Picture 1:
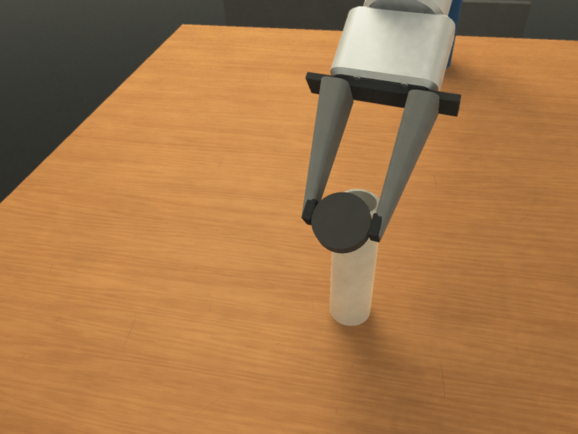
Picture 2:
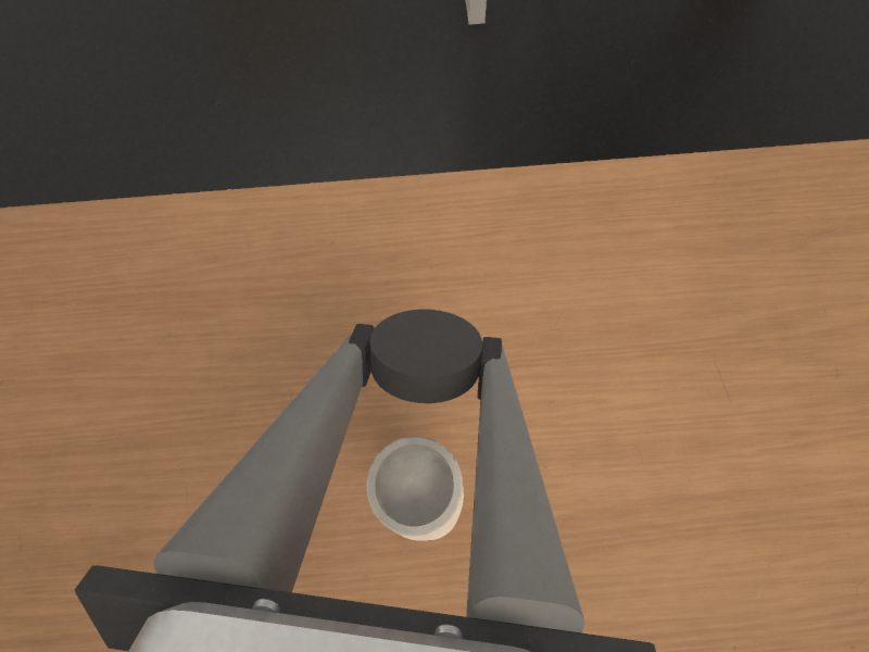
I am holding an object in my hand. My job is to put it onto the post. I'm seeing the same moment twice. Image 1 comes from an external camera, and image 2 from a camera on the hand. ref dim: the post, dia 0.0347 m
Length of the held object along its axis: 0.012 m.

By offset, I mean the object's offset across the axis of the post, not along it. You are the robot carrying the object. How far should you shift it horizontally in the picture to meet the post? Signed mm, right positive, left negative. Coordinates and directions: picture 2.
-4 mm
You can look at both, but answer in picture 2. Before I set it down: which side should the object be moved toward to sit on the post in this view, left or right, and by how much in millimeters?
Left, 4 millimeters
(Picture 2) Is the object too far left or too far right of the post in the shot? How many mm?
Right, 4 mm
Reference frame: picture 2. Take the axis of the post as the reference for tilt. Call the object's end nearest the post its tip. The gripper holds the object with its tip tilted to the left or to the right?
The tip is tilted to the left.
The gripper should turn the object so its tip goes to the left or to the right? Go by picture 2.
So the tip goes to the right.
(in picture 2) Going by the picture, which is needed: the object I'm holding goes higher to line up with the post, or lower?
lower
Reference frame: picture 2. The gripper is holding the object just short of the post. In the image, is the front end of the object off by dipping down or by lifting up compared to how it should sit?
down
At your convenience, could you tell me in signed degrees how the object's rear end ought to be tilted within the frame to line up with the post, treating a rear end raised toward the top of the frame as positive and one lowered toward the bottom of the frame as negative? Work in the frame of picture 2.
-32°
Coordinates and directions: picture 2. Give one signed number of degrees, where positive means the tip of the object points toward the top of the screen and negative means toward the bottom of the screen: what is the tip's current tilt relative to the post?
-32
